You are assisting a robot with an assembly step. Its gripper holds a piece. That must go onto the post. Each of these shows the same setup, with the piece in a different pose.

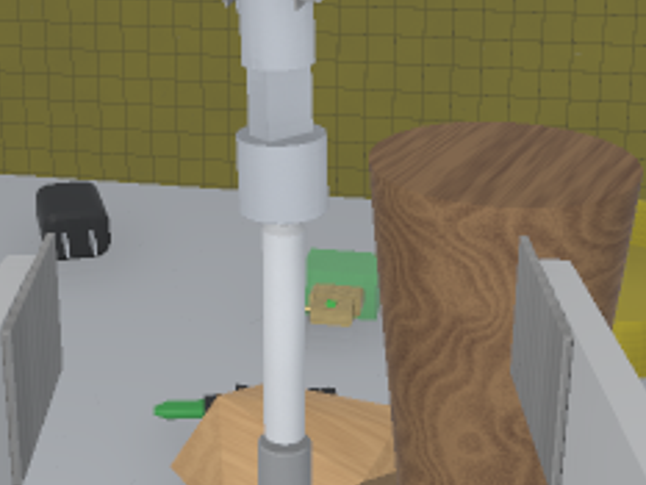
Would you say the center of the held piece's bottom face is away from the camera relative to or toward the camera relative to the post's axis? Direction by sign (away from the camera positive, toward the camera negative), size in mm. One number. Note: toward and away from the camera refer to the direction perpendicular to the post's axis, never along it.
0
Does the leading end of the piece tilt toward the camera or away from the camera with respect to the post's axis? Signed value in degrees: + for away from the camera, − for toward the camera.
-1
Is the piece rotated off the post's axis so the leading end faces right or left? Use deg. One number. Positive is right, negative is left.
+2
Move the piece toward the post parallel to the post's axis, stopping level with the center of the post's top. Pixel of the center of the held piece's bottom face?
x=284, y=220

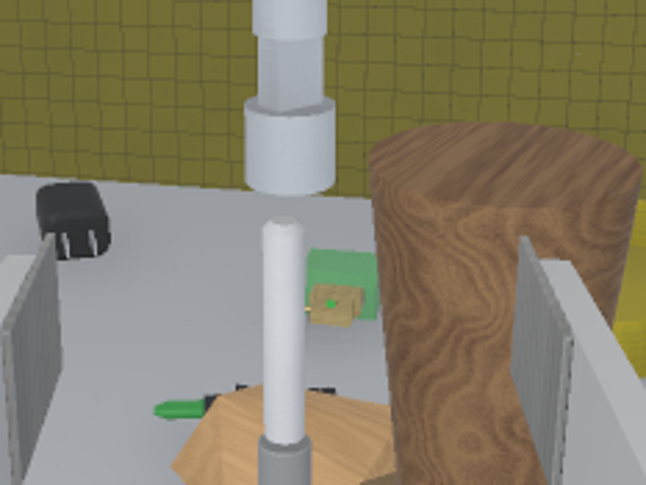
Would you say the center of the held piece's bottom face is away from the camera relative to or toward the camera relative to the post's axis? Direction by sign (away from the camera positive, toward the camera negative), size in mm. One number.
-1
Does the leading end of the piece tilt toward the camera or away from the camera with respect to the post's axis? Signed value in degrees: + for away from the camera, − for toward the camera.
0
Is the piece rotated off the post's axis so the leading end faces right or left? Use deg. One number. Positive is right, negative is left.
0
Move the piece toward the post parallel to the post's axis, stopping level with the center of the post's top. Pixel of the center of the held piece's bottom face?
x=290, y=222

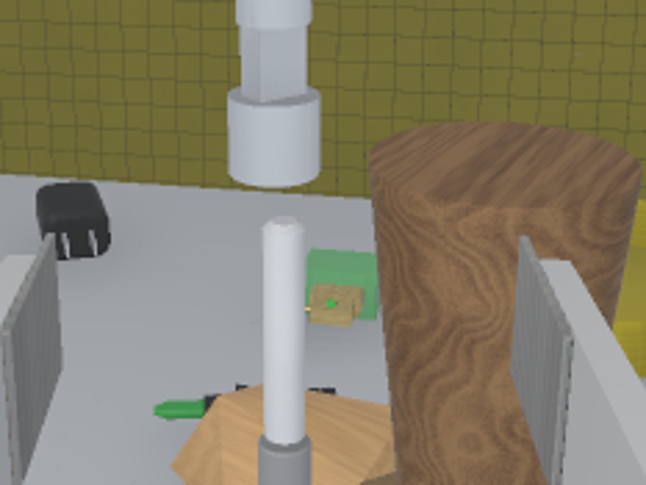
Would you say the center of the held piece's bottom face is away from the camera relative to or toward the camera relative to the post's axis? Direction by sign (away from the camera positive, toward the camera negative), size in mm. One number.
-4
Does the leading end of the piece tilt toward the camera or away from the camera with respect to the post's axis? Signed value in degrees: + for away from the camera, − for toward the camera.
0
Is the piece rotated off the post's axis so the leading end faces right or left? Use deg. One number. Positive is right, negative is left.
0
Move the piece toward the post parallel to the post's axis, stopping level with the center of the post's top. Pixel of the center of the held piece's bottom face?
x=274, y=226

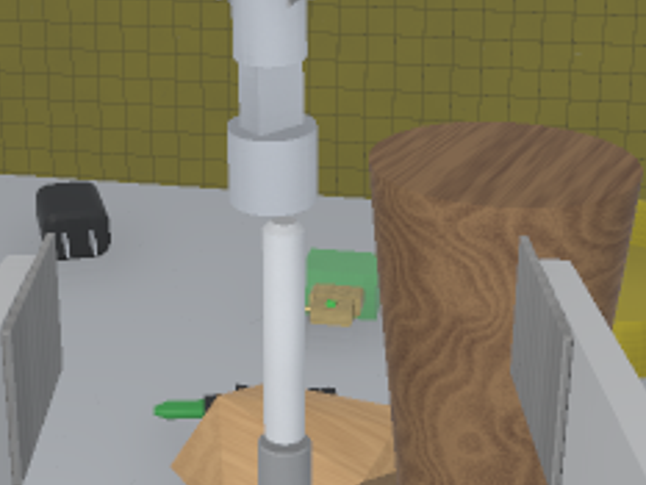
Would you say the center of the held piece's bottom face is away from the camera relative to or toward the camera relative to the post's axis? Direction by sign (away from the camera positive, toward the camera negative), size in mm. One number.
+3
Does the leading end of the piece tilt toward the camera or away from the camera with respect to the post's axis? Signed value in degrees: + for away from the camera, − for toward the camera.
+4
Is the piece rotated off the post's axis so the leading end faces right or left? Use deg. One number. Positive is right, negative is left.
+1
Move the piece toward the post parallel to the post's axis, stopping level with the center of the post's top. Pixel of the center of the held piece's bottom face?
x=273, y=216

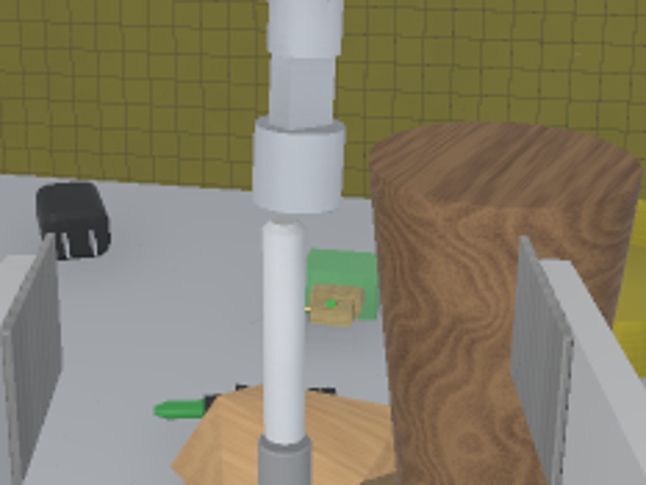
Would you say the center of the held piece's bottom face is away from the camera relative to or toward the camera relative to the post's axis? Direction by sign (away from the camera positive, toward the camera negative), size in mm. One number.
-1
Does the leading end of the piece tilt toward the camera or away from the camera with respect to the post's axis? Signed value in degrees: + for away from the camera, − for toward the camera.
-4
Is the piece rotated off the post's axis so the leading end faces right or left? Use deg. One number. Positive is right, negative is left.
-3
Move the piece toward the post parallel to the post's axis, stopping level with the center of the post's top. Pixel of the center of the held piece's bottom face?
x=296, y=222

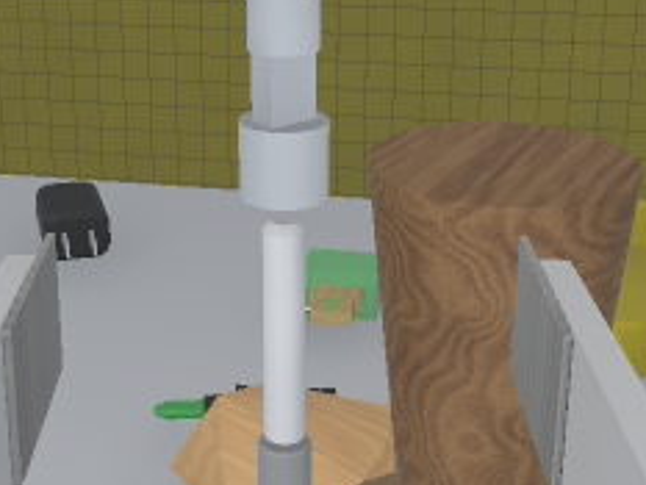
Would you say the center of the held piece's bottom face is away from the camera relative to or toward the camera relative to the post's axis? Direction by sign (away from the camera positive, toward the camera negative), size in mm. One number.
0
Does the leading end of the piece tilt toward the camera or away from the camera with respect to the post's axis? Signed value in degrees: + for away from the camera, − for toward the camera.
0
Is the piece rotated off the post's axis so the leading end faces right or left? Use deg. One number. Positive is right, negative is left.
0
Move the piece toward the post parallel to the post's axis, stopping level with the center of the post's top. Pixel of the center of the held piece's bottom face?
x=284, y=220

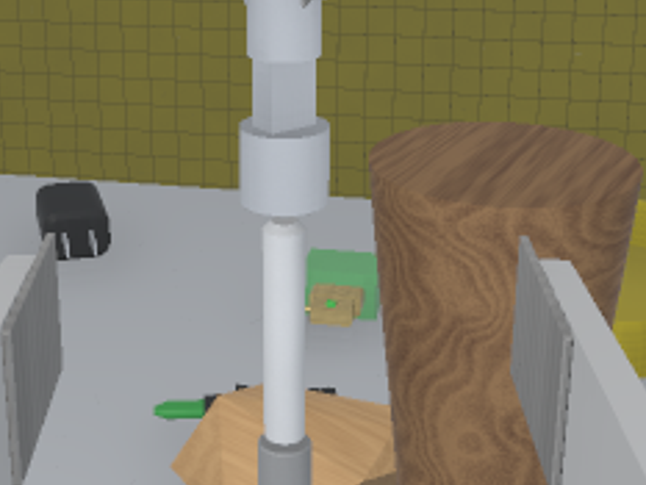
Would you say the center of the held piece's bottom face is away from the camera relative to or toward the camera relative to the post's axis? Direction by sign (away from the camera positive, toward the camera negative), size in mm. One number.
0
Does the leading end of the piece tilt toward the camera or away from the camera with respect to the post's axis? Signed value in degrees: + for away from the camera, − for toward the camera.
0
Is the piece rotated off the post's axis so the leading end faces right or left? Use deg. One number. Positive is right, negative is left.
0
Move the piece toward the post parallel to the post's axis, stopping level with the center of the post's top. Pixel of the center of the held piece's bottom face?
x=284, y=220

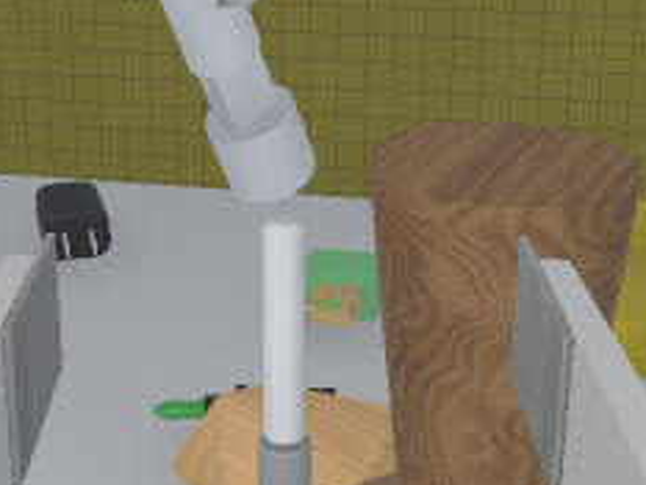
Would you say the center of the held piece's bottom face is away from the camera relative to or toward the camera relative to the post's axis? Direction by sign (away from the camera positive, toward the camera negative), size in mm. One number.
+1
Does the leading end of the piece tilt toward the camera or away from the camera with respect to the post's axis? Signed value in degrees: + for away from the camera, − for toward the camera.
+20
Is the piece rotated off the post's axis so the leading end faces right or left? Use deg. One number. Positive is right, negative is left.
+17
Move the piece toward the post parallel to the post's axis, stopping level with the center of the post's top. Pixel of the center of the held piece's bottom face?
x=273, y=218
